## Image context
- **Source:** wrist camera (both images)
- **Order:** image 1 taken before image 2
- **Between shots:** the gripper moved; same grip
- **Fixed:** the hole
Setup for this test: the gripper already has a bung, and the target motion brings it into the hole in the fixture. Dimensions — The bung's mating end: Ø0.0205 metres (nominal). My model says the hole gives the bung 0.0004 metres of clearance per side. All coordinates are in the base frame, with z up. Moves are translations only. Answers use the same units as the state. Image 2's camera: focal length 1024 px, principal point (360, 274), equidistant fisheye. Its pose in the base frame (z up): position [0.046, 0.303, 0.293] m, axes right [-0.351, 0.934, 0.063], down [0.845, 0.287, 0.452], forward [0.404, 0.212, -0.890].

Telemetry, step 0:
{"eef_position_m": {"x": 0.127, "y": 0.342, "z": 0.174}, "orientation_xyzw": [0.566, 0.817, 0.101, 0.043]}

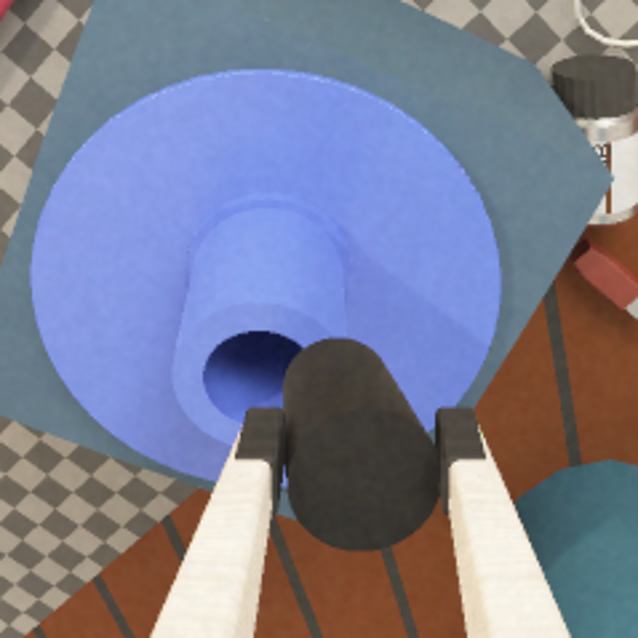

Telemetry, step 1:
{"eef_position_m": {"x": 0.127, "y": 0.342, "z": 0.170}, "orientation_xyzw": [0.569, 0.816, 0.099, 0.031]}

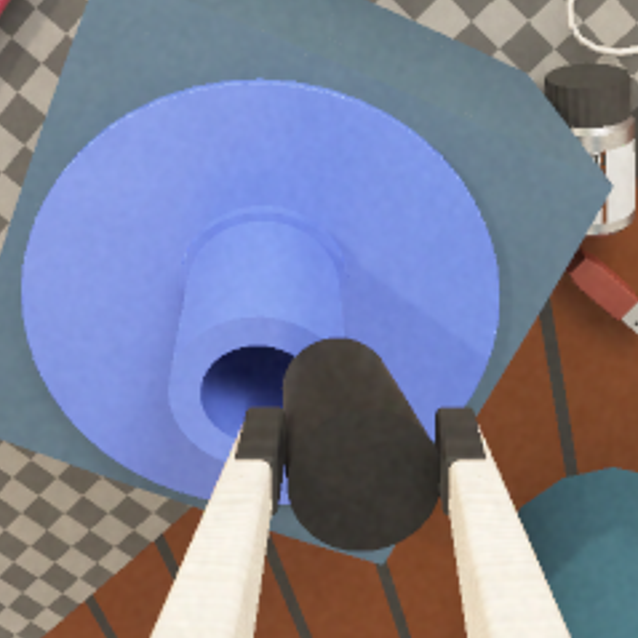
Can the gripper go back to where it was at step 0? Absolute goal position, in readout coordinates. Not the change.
{"x": 0.127, "y": 0.342, "z": 0.174}

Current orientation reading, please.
[0.569, 0.816, 0.099, 0.031]
